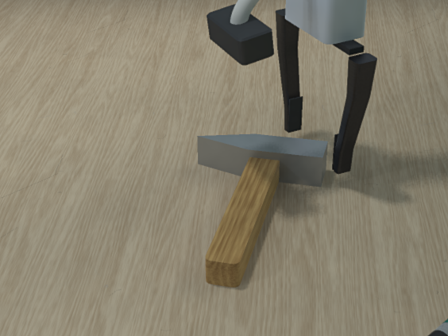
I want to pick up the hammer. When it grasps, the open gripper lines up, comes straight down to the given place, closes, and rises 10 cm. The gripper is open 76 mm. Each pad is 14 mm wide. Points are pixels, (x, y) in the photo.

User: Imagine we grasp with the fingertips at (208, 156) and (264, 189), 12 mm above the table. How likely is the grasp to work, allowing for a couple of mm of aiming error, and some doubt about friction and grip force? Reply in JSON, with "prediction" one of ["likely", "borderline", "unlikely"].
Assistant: {"prediction": "unlikely"}
